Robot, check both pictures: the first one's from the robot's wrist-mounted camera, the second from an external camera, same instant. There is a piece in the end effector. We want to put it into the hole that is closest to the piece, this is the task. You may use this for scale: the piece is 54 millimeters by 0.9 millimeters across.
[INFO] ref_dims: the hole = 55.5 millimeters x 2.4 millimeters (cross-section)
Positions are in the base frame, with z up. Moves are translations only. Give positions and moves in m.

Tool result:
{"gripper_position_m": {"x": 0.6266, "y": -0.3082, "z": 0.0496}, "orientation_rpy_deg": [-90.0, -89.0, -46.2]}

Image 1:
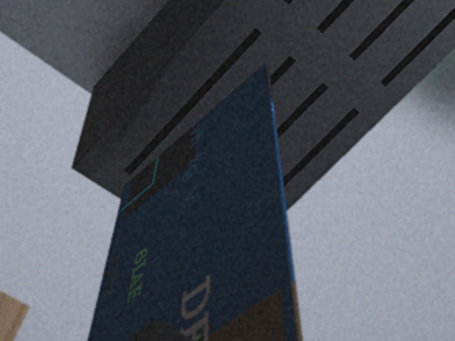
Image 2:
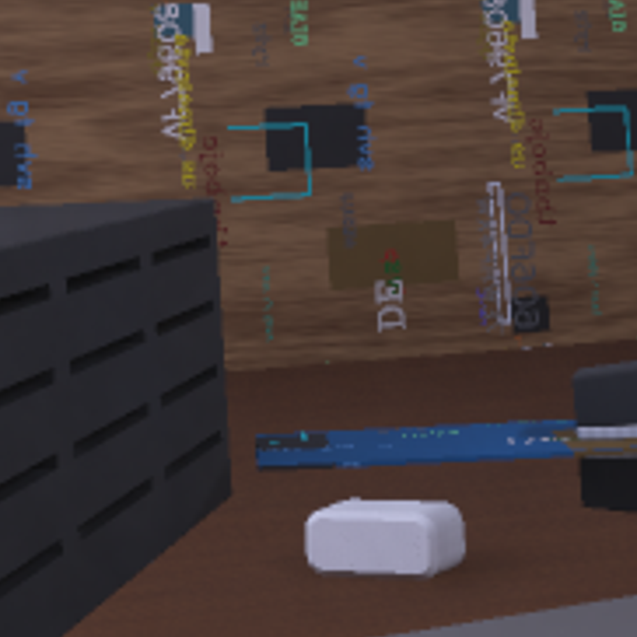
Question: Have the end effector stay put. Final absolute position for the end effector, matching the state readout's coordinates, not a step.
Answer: {"x": 0.6266, "y": -0.3082, "z": 0.0496}
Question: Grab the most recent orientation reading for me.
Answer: [-90.0, -89.0, -46.2]
